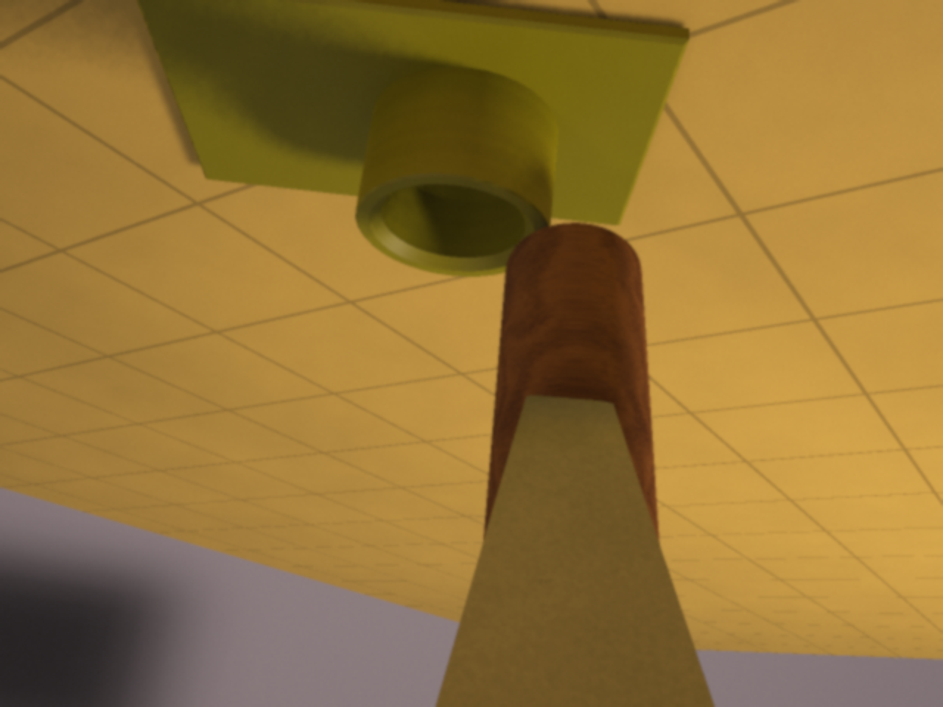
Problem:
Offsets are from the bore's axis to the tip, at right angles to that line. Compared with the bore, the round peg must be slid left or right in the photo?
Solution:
Left
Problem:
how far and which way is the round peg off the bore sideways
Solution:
22.9 mm right
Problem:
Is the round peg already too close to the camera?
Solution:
No
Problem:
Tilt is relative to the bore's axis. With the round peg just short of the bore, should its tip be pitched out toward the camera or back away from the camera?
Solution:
Out toward the camera
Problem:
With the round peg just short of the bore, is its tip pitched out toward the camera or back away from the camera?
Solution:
Back away from the camera
